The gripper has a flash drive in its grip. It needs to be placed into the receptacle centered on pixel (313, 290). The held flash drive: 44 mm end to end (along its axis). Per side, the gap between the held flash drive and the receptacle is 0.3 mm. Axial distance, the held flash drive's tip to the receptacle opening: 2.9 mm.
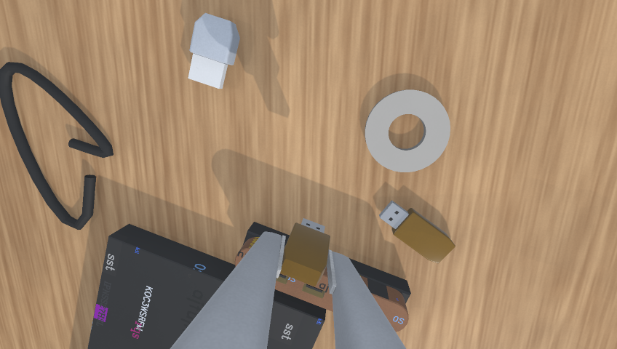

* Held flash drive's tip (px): [312, 225]
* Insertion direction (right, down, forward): [0.12, -0.25, 0.96]
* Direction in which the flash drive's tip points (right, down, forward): [0.12, -0.25, 0.96]
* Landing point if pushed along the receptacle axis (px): [313, 223]

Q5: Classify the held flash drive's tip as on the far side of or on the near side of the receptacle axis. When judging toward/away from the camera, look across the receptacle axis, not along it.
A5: Near side

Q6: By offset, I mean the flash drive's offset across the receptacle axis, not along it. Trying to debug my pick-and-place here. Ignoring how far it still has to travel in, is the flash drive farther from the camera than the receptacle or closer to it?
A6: Closer

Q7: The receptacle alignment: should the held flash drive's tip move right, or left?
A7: Right
